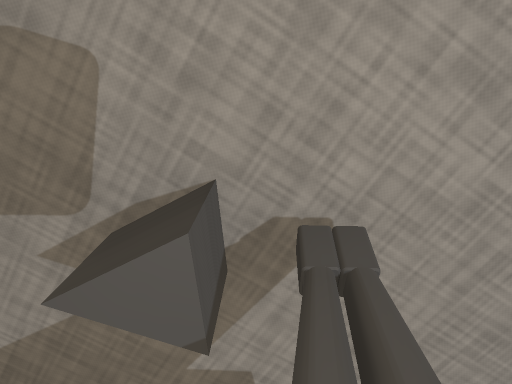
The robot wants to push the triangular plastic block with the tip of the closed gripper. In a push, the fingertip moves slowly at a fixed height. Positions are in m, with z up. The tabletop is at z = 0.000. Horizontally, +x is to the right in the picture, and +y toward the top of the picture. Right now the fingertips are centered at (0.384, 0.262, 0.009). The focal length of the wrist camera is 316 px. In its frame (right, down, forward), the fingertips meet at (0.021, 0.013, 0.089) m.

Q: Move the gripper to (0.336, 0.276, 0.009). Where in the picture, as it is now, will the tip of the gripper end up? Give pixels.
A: (153, 190)

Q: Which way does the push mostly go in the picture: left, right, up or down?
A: left

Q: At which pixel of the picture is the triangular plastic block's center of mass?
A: (168, 258)

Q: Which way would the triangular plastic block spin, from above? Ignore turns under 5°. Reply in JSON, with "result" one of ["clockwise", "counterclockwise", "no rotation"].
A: {"result": "counterclockwise"}
